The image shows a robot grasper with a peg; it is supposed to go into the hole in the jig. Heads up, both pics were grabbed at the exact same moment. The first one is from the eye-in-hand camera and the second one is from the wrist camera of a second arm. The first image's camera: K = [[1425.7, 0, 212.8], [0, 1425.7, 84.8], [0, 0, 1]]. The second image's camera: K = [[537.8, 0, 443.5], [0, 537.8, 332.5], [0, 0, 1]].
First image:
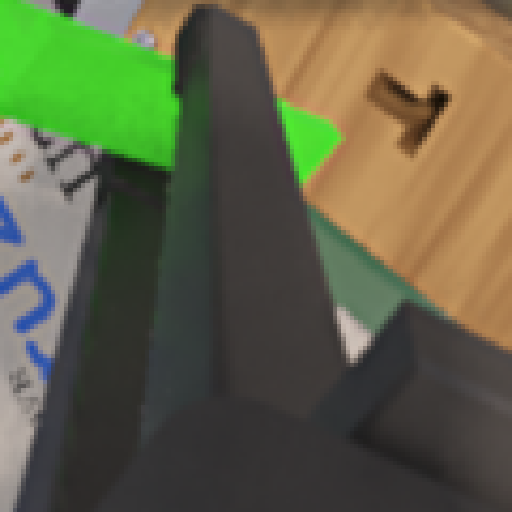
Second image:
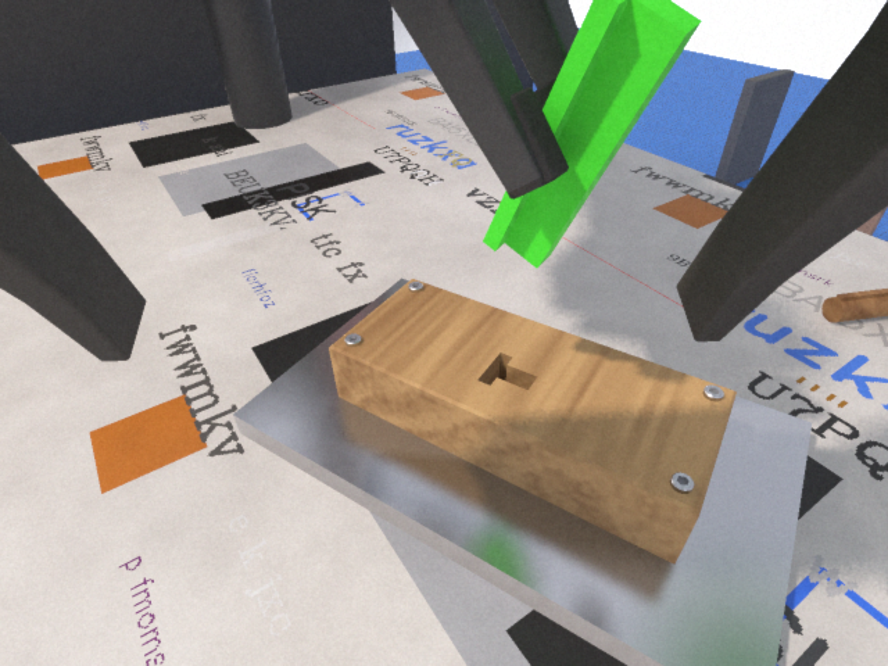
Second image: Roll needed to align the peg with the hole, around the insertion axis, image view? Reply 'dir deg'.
ccw 5
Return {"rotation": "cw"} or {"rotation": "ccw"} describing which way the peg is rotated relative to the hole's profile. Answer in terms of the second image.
{"rotation": "cw"}
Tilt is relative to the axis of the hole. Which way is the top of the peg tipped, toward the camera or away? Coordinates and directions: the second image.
toward
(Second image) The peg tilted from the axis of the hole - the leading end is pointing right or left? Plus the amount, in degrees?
17 degrees left
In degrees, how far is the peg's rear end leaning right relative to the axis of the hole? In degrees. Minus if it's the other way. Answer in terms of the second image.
17
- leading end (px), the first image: [292, 141]
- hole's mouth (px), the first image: [401, 104]
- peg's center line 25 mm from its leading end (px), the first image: [180, 102]
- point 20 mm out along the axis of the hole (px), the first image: [354, 120]
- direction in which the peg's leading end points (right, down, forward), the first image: [0.67, 0.25, 0.70]
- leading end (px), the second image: [521, 244]
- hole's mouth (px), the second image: [510, 374]
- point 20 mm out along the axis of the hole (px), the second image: [515, 319]
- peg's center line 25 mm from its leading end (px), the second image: [565, 165]
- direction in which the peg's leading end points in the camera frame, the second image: [-0.23, 0.48, 0.85]
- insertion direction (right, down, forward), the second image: [0.02, 0.77, 0.63]
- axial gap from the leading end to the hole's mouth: 42.6 mm
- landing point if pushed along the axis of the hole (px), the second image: [510, 374]
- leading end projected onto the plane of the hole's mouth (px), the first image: [401, 104]
